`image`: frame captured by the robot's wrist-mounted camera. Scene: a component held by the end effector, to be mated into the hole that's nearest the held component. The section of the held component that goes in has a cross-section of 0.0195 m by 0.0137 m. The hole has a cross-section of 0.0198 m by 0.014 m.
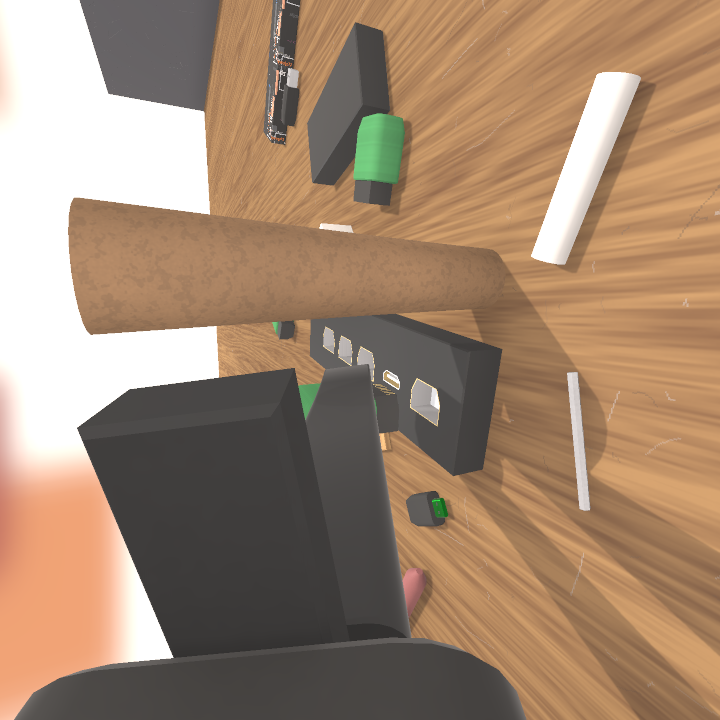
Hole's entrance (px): [424, 400]
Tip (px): [387, 404]
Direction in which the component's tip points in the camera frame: [0.93, -0.06, 0.37]
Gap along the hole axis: 18 mm
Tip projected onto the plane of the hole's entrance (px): [424, 400]
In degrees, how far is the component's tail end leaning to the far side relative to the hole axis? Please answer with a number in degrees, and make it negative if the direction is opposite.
2.6
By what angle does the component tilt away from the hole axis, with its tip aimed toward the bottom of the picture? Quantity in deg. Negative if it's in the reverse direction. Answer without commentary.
0.4
